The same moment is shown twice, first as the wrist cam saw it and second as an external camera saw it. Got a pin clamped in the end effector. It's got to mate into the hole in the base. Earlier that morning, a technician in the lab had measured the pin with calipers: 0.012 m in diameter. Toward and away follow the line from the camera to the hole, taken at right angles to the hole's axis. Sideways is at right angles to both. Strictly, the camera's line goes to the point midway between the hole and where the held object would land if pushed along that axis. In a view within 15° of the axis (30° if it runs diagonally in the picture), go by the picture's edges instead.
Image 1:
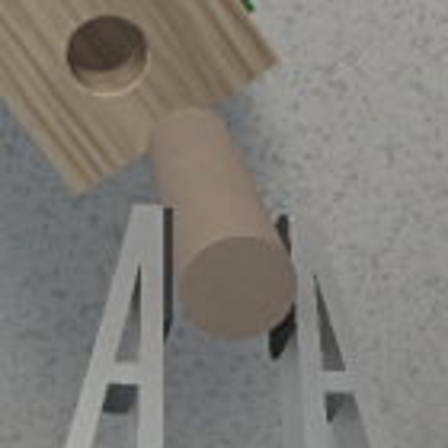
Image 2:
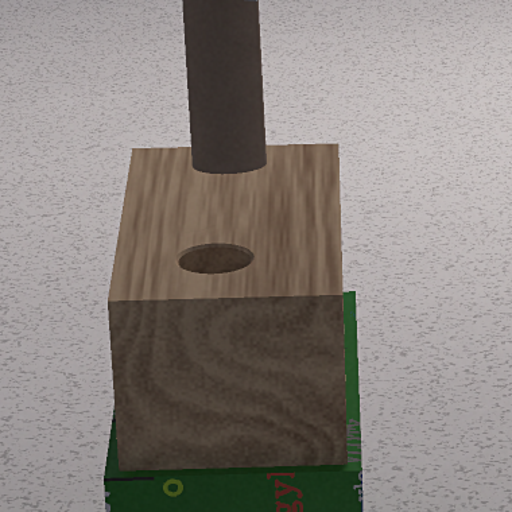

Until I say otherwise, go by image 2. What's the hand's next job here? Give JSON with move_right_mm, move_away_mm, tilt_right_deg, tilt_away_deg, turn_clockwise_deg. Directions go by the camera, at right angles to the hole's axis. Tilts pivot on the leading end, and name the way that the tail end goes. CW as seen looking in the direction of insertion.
{"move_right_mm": -3.2, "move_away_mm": 10.9, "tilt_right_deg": 1, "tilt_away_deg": -6, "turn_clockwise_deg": 0}
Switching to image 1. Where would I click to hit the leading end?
[190, 148]
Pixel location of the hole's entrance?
[107, 56]
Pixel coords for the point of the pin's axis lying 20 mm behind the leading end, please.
[207, 200]
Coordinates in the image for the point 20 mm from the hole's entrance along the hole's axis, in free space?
[124, 103]
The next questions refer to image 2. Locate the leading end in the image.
[229, 164]
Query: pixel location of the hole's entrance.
[214, 258]
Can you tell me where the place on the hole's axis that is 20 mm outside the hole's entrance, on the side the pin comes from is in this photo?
[209, 145]
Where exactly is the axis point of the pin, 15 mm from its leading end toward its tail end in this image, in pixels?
[224, 72]
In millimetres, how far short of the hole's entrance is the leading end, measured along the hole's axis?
20.8 mm
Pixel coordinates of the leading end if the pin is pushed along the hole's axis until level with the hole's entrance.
[235, 283]
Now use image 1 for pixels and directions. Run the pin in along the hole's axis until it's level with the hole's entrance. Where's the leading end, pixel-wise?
[166, 96]
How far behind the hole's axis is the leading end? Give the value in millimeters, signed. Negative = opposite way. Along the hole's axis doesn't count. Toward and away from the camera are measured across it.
9.6
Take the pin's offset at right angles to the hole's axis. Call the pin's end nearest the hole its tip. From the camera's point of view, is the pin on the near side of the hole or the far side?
The far side.
